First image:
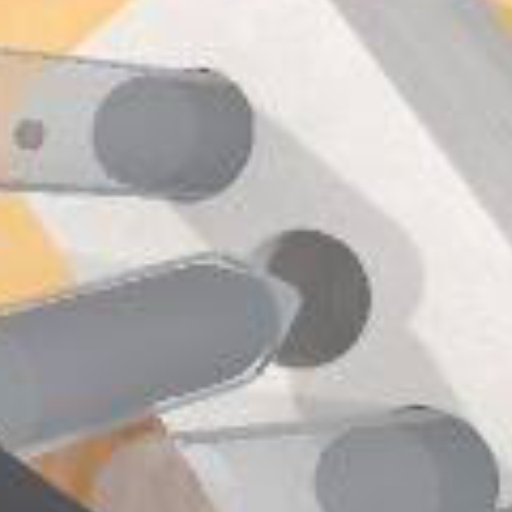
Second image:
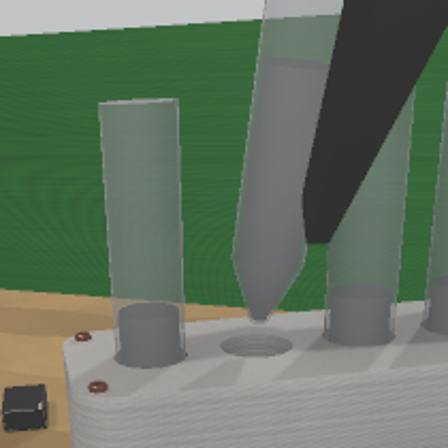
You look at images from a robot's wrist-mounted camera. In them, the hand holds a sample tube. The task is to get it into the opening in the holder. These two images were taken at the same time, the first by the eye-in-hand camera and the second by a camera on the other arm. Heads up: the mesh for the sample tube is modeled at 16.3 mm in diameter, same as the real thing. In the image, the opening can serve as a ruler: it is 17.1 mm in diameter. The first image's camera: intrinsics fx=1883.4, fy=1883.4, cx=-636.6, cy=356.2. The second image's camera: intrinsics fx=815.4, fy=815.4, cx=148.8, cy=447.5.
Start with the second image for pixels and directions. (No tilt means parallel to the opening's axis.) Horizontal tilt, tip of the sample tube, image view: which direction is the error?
Left
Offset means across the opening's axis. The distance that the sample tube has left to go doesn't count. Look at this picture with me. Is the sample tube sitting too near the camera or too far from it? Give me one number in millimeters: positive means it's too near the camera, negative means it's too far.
-1.0 mm
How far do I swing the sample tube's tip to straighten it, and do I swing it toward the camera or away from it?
7°, toward the camera
